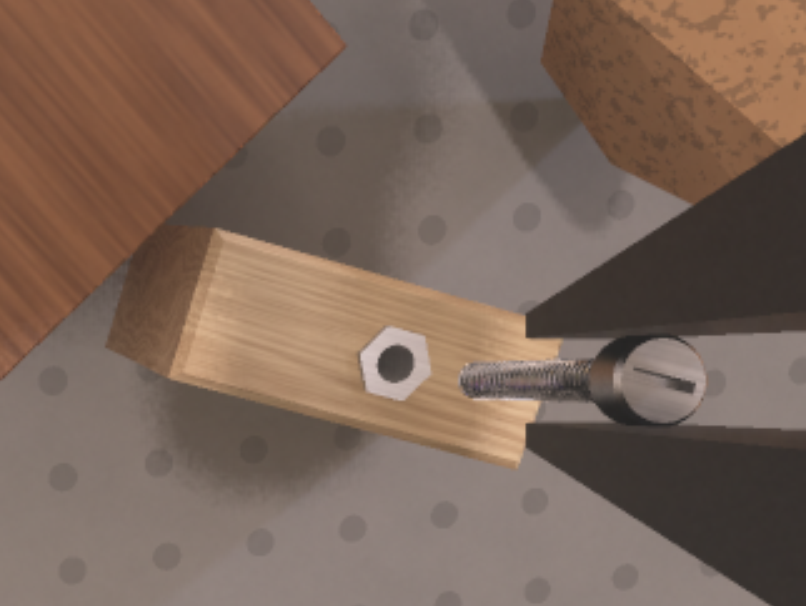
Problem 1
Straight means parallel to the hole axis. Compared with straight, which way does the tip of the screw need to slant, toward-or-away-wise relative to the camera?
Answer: Toward the camera
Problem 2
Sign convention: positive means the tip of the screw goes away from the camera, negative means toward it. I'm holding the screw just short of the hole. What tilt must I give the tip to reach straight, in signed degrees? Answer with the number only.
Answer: -7
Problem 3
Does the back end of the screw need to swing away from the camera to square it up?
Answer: Yes
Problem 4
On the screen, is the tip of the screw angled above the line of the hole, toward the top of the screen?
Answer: No
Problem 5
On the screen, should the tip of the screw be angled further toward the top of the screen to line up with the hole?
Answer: Yes
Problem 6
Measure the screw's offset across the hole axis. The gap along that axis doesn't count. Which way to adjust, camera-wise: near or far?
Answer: Far.
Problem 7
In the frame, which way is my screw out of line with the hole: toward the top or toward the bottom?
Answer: top
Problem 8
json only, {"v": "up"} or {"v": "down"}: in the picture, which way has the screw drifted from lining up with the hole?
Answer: {"v": "up"}
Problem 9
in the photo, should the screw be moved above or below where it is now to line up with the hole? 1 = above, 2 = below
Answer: 2
